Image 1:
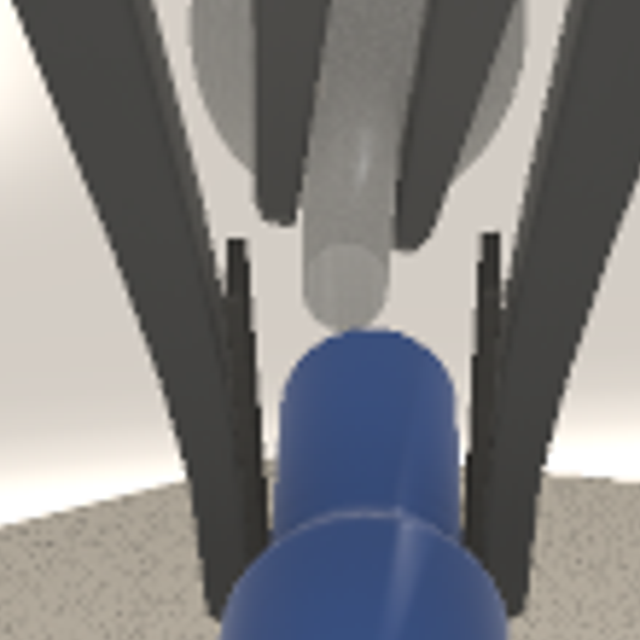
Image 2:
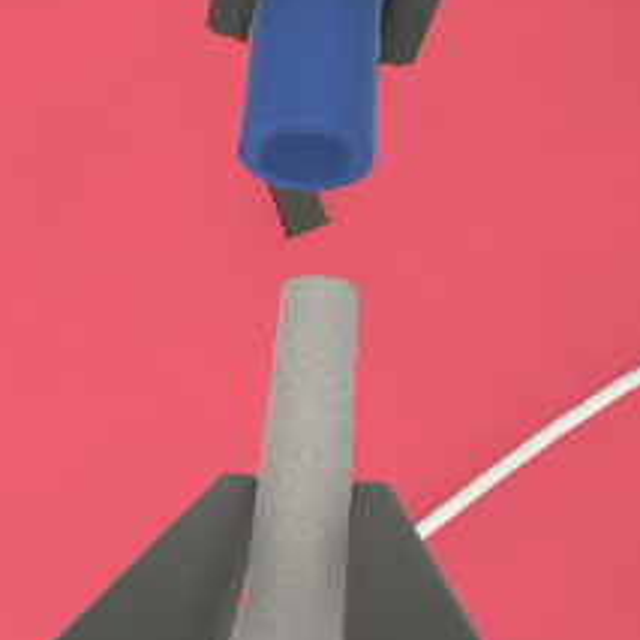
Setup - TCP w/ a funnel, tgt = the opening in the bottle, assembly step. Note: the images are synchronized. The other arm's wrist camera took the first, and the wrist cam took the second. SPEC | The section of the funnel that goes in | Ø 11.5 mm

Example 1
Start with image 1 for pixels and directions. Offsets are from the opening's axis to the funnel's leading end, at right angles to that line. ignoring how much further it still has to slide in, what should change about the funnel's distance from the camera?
make it farther
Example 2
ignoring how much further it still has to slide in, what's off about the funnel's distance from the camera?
it's too close
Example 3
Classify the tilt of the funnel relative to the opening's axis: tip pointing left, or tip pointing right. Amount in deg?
0°
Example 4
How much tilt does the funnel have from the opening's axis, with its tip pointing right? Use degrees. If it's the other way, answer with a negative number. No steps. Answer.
0
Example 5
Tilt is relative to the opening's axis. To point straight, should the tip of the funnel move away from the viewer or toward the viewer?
away
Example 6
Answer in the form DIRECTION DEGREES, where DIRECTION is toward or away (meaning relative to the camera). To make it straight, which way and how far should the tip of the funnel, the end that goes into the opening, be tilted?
away 3
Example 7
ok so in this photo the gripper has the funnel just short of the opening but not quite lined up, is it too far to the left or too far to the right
too far to the left
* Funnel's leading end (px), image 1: (345, 288)
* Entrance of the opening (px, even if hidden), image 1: (368, 412)
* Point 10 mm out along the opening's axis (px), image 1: (369, 356)
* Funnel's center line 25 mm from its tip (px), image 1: (350, 180)
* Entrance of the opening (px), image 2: (305, 158)
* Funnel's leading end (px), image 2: (320, 290)
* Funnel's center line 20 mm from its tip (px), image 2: (306, 450)
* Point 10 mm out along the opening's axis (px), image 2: (300, 226)
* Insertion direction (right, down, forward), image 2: [0.06, -0.96, 0.28]
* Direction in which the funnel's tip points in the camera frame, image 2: [0.08, -0.97, 0.23]
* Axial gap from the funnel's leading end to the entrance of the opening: 19.4 mm
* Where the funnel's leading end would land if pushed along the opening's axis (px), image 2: (329, 154)
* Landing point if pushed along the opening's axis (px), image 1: (341, 394)
